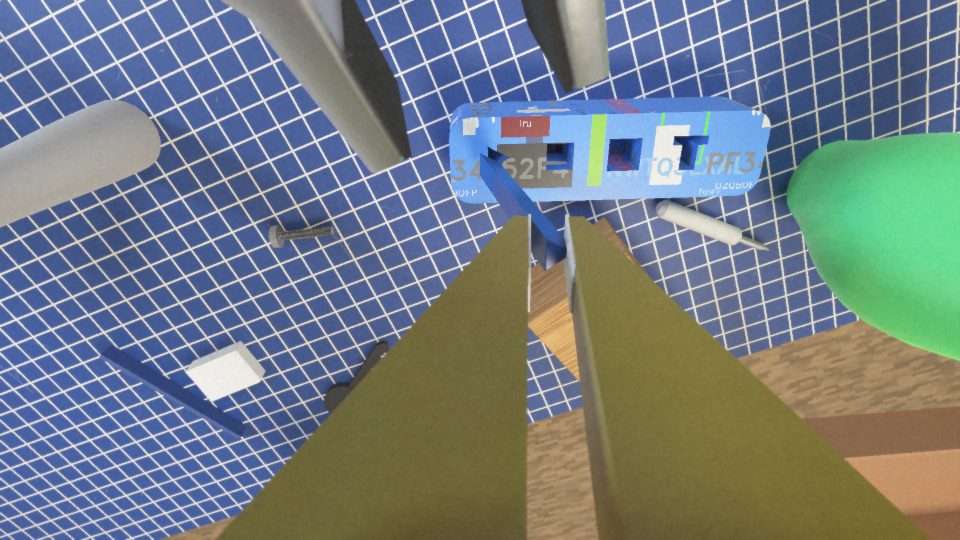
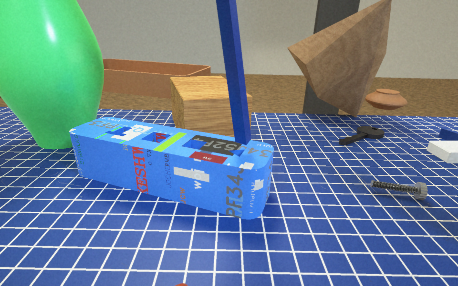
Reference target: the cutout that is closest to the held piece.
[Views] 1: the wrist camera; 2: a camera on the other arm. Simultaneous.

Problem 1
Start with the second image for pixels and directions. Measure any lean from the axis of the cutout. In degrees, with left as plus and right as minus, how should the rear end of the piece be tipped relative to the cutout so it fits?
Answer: -9.2°
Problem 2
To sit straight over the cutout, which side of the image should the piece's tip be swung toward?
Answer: Left
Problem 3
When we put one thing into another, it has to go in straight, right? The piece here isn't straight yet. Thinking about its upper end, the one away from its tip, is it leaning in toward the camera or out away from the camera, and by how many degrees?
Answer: Out away from the camera, 1.7 degrees.
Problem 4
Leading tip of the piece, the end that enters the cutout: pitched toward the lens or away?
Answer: Toward the lens
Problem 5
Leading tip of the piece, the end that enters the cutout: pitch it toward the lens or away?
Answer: Away
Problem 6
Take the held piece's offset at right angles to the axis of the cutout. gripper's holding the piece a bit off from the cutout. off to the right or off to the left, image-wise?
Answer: to the right
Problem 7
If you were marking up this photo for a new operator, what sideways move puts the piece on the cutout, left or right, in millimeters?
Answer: Left, 3.2 mm
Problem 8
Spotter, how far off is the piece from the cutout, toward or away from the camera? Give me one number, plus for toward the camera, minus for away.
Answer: +0.9 mm
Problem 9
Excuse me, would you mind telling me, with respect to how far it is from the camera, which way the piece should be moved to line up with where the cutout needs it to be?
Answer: Farther from the camera
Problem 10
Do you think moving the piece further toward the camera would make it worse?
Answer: Yes
